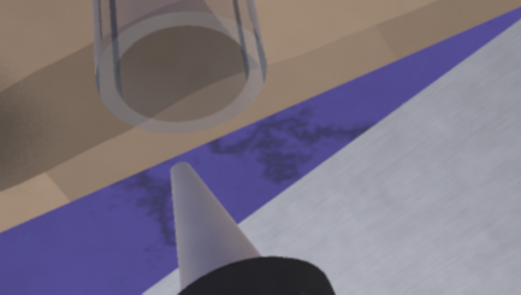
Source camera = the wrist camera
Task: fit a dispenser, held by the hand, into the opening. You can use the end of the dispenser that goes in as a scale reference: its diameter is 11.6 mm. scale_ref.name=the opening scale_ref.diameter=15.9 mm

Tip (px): (180, 169)
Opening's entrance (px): (182, 75)
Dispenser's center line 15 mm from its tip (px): (220, 270)
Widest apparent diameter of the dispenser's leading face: 20 px
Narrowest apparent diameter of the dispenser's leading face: 13 px
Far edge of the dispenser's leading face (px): (181, 175)
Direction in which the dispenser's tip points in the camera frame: [-0.35, -0.63, 0.70]
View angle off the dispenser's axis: 50°

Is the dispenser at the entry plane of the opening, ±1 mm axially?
No
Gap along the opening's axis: 10.5 mm
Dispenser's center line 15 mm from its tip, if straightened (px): (192, 276)
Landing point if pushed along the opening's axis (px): (172, 103)

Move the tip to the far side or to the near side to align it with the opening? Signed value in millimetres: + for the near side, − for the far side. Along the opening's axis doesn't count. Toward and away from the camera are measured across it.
4.5

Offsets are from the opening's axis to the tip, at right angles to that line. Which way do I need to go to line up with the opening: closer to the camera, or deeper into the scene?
Closer to the camera.

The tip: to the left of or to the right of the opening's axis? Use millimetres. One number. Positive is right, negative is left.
-1.5

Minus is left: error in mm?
-1.5 mm

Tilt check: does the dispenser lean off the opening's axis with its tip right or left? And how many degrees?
Left, 12°

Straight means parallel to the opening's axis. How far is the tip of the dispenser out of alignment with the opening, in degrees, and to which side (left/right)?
12 degrees, left
